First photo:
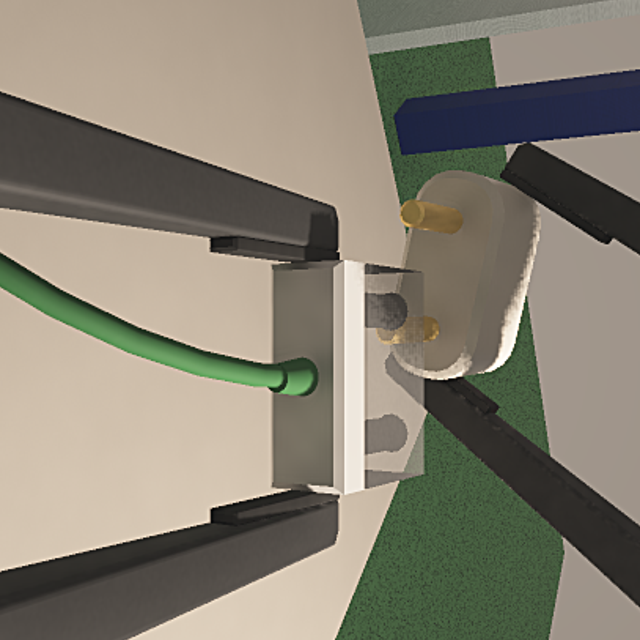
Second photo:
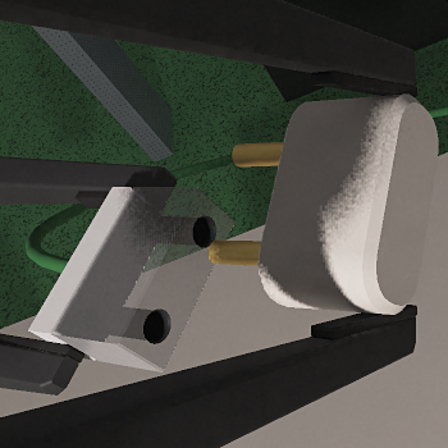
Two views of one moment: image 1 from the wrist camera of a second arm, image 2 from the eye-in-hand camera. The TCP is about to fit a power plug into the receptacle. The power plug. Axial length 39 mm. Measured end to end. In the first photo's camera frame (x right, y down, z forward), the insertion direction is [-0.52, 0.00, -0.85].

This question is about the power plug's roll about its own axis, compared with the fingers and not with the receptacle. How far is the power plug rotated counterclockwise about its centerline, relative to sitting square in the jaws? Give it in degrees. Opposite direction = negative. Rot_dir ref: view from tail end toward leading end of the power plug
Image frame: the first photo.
-21

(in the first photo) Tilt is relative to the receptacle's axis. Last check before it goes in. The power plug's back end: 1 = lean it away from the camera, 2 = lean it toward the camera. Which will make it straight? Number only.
2

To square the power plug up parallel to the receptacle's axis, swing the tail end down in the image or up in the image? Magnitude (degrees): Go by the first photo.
Down, 2°

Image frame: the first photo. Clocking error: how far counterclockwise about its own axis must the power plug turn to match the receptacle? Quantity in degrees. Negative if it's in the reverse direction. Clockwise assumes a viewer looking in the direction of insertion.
-14
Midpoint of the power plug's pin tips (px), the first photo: (398, 272)
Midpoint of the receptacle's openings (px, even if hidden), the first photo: (390, 372)
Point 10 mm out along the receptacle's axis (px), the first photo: (419, 370)
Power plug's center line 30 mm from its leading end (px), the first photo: (470, 277)
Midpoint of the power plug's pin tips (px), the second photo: (226, 202)
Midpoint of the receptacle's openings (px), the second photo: (181, 277)
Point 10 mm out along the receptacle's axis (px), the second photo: (223, 280)
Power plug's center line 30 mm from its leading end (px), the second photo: (362, 202)
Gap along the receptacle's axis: 2.1 mm
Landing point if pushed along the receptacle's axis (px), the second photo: (218, 202)
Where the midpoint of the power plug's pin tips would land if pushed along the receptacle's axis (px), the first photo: (392, 271)
